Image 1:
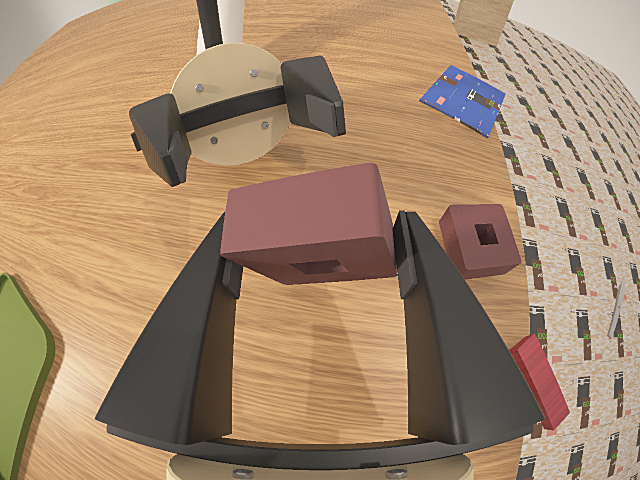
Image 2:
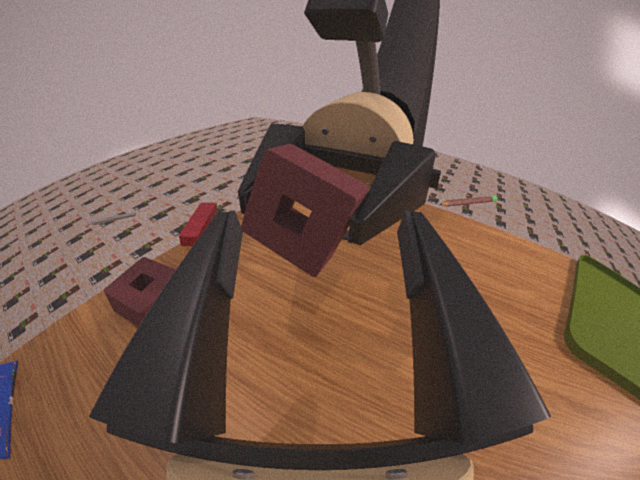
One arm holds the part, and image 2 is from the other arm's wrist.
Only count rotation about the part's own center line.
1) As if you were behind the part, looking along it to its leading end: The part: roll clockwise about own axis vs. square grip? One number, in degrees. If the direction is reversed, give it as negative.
-18.5
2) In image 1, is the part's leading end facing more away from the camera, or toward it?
away
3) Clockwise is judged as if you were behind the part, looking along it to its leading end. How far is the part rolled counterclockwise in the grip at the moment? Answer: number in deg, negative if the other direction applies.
18.5
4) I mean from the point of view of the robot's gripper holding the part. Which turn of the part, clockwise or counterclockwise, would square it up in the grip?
clockwise
